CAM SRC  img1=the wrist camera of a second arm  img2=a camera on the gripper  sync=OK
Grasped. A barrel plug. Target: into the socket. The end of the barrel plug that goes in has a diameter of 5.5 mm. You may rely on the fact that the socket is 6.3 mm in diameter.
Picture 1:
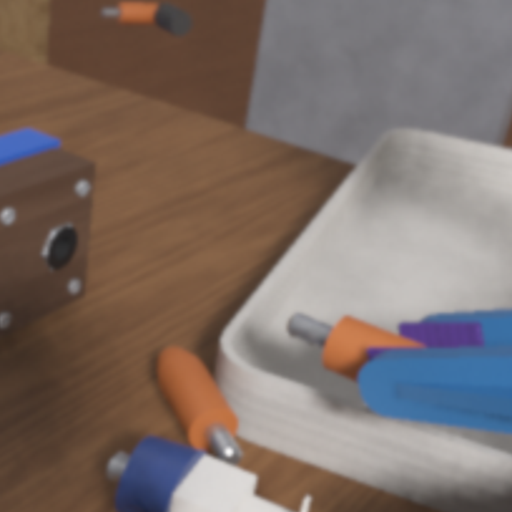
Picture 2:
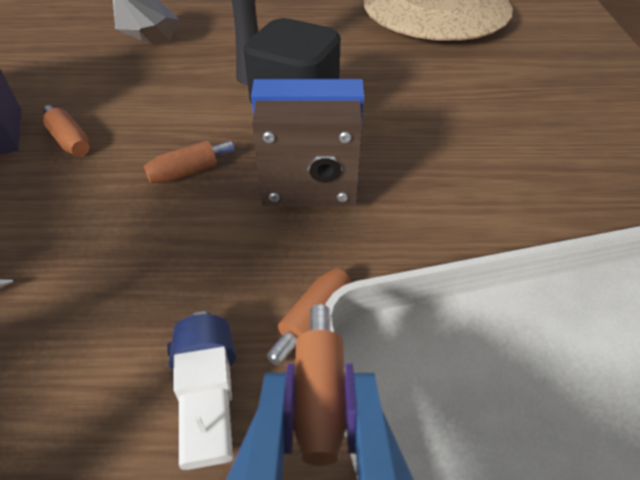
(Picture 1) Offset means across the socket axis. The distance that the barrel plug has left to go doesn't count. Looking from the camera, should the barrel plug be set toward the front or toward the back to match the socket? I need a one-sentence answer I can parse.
It should be set toward the back.
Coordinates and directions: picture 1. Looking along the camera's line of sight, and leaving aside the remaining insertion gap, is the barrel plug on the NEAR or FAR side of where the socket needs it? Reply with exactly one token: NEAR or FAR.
NEAR
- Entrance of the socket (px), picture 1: (62, 248)
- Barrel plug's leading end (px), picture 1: (291, 322)
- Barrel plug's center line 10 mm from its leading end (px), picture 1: (333, 340)
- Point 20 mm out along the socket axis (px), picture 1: (121, 275)
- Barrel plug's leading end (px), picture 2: (320, 307)
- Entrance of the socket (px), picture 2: (325, 170)
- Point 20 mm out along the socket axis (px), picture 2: (325, 207)
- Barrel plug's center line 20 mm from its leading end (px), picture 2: (320, 374)
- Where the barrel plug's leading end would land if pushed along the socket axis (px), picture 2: (320, 151)
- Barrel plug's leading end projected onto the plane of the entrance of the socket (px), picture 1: (59, 218)
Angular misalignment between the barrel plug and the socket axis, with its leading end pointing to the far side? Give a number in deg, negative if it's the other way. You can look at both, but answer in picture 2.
2
